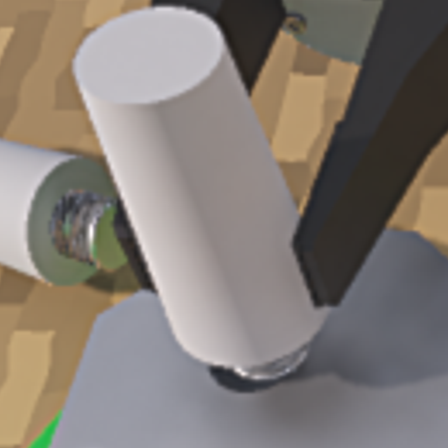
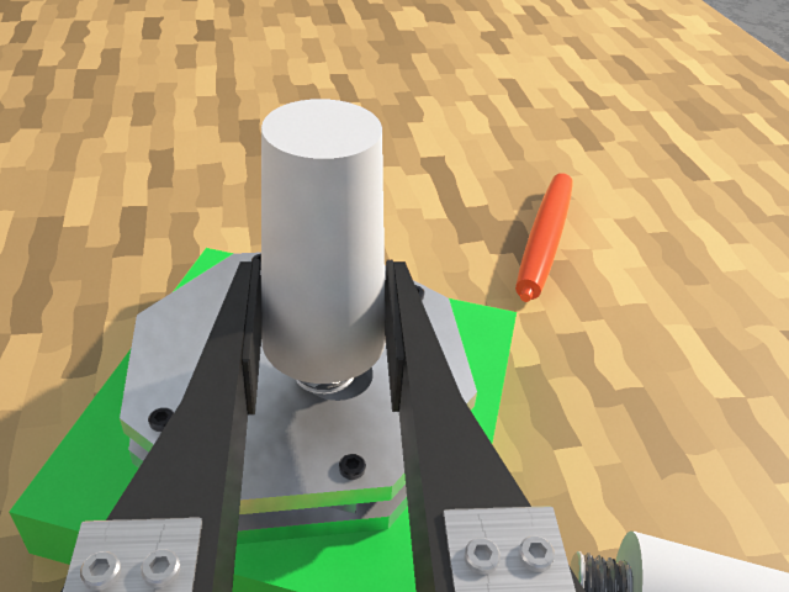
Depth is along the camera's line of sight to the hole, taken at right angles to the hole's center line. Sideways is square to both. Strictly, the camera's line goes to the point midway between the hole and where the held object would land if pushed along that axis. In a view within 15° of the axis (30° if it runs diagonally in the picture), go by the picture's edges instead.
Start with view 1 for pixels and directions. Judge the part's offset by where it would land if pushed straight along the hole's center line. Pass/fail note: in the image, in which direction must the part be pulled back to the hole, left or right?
Left
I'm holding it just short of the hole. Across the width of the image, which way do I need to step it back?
To the left.
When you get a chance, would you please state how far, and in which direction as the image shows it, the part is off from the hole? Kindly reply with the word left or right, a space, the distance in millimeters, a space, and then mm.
right 3.2 mm
